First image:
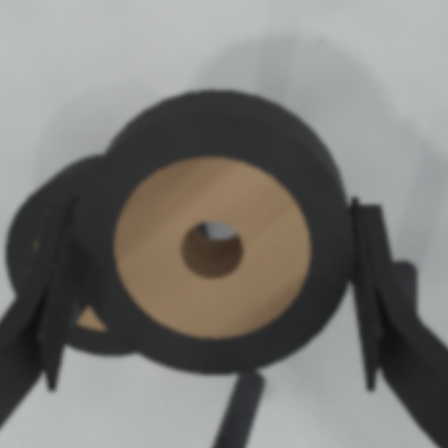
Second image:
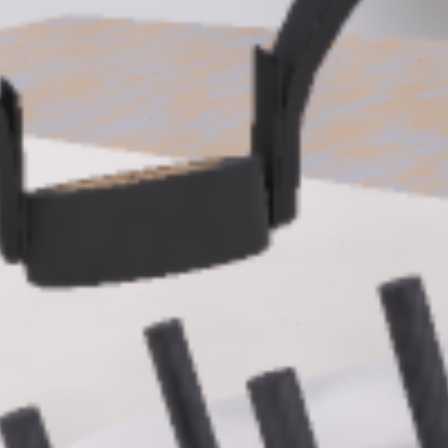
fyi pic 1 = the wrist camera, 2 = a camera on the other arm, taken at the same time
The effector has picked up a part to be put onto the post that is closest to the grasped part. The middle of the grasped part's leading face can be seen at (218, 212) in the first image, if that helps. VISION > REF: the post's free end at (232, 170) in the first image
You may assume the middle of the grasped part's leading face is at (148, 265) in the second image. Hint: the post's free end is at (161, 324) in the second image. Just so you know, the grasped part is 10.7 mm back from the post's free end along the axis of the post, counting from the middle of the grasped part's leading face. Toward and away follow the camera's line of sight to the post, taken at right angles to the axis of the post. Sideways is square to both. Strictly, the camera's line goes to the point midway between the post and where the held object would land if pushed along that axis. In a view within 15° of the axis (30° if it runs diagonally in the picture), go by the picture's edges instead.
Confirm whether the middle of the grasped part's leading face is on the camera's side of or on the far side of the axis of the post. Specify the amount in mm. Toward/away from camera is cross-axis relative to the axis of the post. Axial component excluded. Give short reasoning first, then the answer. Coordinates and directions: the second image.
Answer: The second image: leading end at (148, 265), post at (161, 324)
The first image: leading end at (218, 212), post at (232, 170)
Let g be the gap along the axis, d the offset away from the second image's camera, and s the offset to the right in the second image
s ≈ 0.7 mm
In the second image it looks 9.9 mm out along the axis: 0.98 g + 0.18 d = 9.9
In the first image it looks 6.8 mm out along the axis: 0.37 g - 0.89 d - 0.28 s = 6.8
Solving: g = 10.7 mm, d = -3.4 mm
Answer: 3.4 mm to the camera's side
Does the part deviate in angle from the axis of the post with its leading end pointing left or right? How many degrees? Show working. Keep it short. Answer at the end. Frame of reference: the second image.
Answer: Leading end at (148, 265)
10 mm back along its center line: (139, 204)
If it were straight, that would be at (130, 207)
The difference has a component of 9.2 px right
At about 6.22 px/mm, that's 9.2 / 6.22 = 1.5 mm
Its rear end leans asin(1.5 / 10) = 9° that way, so its leading end points left
Answer: 9 deg left
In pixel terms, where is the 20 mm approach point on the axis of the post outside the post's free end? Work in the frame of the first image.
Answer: (205, 212)
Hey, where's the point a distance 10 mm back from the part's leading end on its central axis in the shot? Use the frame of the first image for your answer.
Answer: (214, 237)
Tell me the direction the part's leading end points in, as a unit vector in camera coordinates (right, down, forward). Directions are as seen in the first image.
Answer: [0.04, -0.29, 0.96]
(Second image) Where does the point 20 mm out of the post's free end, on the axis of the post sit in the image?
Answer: (127, 210)
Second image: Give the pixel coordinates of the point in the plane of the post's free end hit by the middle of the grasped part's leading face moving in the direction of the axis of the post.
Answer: (166, 327)
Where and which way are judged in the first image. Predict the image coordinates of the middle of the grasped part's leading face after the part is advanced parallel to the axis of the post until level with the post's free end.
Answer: (232, 190)
